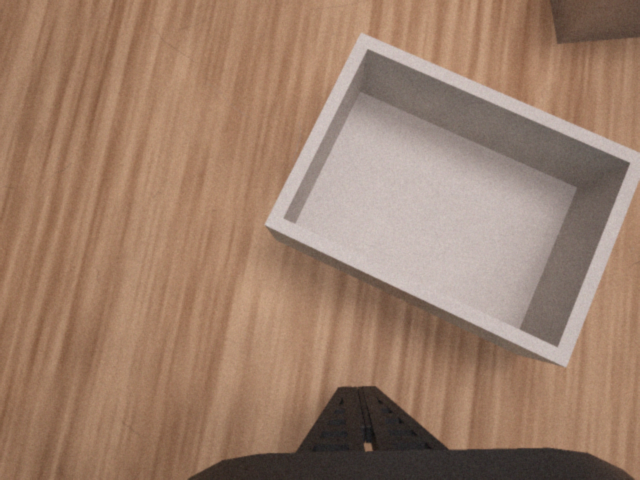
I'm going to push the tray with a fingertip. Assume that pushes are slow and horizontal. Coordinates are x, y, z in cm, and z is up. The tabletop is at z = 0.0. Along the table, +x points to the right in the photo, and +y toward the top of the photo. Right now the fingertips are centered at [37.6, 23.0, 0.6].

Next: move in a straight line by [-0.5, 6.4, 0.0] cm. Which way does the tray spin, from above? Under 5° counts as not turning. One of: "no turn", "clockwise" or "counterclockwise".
clockwise

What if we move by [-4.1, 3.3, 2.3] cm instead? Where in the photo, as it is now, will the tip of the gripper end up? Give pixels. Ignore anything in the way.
[218, 288]
